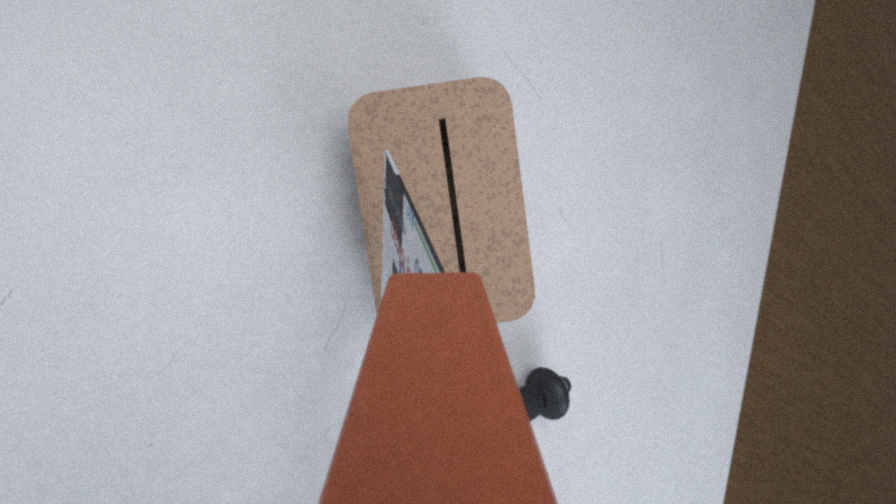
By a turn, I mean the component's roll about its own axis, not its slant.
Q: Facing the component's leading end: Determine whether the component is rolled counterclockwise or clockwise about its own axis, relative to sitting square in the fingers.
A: Counterclockwise
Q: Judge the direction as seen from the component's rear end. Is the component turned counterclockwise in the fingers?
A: No
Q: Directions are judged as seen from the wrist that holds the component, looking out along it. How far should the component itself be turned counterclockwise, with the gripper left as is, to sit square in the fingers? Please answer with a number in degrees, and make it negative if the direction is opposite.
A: 4
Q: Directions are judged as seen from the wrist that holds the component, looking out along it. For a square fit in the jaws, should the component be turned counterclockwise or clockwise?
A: Counterclockwise
